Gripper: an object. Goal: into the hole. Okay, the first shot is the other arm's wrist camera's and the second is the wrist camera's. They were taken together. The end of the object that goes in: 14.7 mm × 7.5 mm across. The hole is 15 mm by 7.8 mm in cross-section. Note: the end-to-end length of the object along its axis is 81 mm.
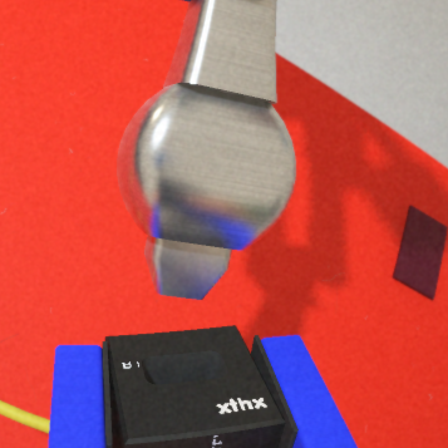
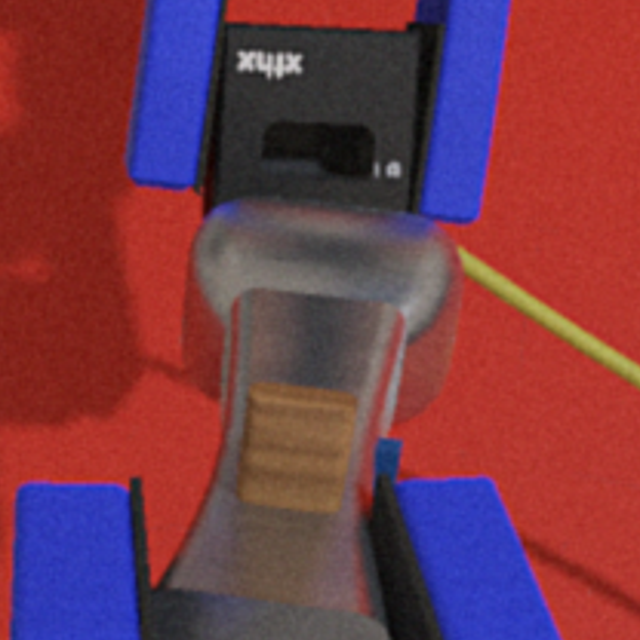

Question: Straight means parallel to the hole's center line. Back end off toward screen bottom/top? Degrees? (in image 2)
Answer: Toward screen bottom, 16°
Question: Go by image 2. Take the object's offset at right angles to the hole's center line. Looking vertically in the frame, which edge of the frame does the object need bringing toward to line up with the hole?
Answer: The top edge
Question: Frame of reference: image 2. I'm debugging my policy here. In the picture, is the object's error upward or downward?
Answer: Downward
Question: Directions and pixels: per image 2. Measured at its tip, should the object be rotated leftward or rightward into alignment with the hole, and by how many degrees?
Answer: Leftward, 13°
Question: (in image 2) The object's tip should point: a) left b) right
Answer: a
